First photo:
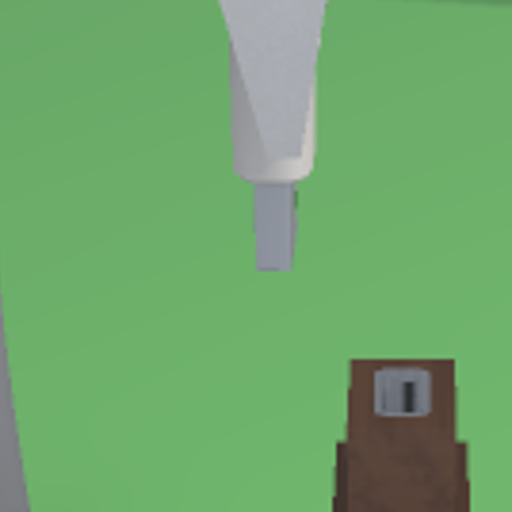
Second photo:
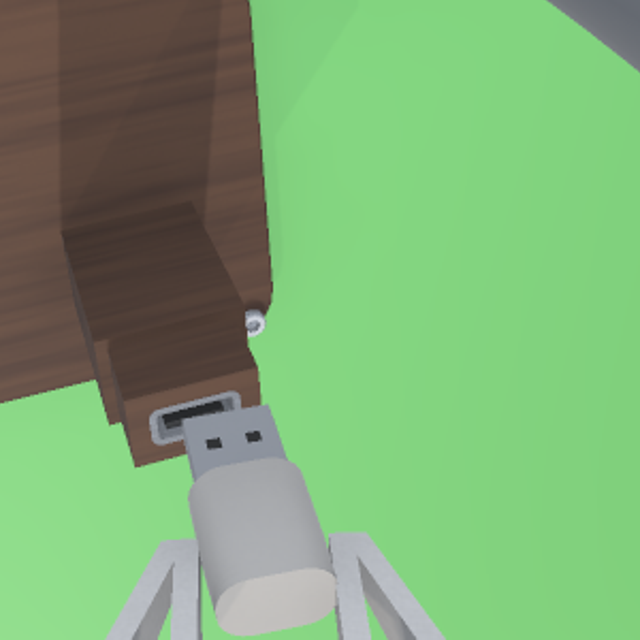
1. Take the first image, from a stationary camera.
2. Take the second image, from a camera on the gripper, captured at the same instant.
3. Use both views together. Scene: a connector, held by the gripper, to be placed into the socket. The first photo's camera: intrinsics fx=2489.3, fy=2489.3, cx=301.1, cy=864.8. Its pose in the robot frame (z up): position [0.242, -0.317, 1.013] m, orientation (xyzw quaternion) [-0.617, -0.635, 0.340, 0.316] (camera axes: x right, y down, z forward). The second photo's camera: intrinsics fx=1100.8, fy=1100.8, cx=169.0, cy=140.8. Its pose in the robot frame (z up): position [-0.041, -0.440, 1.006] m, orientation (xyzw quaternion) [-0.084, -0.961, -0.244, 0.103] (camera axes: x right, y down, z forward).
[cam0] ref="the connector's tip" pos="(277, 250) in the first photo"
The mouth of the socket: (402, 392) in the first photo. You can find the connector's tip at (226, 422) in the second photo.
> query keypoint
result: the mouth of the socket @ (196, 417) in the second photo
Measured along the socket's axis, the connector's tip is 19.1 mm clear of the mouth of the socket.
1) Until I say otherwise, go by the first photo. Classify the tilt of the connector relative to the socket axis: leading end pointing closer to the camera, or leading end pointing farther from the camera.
Farther
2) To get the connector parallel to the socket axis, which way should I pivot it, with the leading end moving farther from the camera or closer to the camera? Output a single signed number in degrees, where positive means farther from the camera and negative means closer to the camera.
-5.1
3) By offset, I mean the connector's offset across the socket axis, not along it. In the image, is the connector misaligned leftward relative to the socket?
Yes
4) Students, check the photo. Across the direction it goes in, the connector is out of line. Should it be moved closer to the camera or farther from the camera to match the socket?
Closer
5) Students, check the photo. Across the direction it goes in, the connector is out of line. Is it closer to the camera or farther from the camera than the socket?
Farther
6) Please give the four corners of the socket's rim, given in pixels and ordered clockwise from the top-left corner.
(383, 372), (421, 372), (421, 412), (382, 412)
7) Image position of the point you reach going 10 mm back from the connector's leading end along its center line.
(275, 176)
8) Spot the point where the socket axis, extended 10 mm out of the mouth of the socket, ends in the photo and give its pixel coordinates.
(402, 320)
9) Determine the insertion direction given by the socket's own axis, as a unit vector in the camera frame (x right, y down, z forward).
[0.02, 0.82, 0.57]
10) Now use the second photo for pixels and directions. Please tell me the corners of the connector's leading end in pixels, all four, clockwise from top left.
(181, 418), (268, 402), (270, 427), (184, 442)
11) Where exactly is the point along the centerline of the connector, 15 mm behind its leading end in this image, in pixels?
(250, 506)
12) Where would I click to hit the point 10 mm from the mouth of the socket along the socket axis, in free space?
(213, 462)
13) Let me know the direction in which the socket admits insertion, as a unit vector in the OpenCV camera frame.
[-0.24, -0.45, 0.86]
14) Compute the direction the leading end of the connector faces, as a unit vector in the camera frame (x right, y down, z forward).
[-0.15, -0.47, 0.87]
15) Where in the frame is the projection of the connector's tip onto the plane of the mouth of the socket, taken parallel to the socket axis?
(190, 337)
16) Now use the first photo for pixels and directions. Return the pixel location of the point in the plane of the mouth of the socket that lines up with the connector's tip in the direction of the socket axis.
(280, 390)
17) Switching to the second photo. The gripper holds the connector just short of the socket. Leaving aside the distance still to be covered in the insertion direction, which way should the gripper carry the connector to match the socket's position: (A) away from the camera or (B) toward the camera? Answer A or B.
A
